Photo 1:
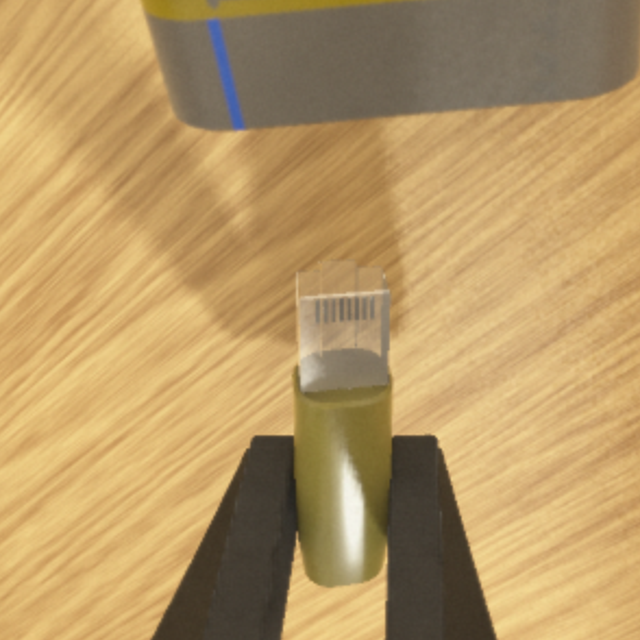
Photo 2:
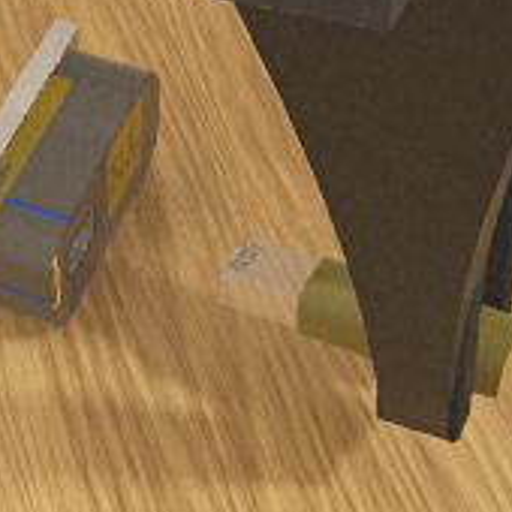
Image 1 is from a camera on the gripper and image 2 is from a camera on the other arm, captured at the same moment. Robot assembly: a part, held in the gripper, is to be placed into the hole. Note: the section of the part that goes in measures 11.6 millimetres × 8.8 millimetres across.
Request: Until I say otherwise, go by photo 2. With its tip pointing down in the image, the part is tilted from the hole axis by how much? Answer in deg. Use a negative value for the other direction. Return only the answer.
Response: -1

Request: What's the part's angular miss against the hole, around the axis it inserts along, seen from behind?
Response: 11 degrees clockwise

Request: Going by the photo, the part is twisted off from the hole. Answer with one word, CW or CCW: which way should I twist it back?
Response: CCW

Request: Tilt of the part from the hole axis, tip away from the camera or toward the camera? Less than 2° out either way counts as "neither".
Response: Away

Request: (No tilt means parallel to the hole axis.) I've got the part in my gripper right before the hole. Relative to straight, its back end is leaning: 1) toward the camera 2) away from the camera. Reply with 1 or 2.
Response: 1
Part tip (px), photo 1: (342, 280)
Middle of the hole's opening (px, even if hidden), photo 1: (281, 85)
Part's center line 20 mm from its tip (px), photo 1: (342, 403)
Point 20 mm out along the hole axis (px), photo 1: (309, 225)
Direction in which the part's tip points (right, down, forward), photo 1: [0.03, -0.91, -0.41]
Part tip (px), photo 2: (233, 268)
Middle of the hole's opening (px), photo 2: (80, 243)
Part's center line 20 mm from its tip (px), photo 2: (340, 303)
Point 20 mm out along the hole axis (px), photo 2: (185, 276)
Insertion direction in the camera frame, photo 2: [-0.92, -0.31, 0.23]
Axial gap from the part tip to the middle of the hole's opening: 28 mm
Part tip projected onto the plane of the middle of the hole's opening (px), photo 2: (87, 222)
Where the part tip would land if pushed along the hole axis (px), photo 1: (307, 91)

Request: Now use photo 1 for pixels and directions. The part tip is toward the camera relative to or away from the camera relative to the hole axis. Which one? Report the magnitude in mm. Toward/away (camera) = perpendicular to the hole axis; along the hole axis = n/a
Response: 3 mm toward

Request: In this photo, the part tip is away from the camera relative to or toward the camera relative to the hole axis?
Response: Toward

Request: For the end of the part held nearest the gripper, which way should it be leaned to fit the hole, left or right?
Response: right
